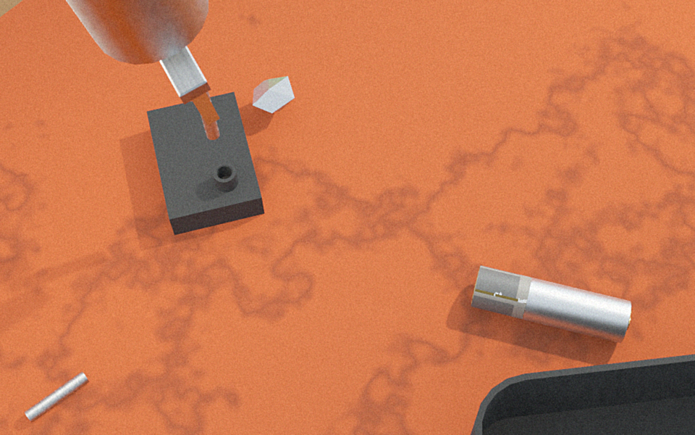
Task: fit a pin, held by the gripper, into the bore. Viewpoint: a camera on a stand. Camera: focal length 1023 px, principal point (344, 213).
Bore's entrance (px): (224, 172)
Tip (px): (213, 134)
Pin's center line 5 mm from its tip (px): (211, 127)
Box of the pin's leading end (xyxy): [206, 130, 219, 140]
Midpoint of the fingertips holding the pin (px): (201, 100)
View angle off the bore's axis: 32°
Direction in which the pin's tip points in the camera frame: [0.08, 0.59, 0.80]
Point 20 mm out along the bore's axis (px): (218, 148)
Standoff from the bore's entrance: 31.0 mm
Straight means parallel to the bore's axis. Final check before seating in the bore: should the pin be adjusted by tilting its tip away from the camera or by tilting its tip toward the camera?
It should be adjusted by tilting its tip 8° away from the camera.
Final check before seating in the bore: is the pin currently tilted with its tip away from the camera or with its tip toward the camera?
It is tilted with its tip 8° toward the camera.
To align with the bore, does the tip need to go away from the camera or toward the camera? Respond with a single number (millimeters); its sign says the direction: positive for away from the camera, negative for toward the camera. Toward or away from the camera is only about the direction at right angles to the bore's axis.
0.3
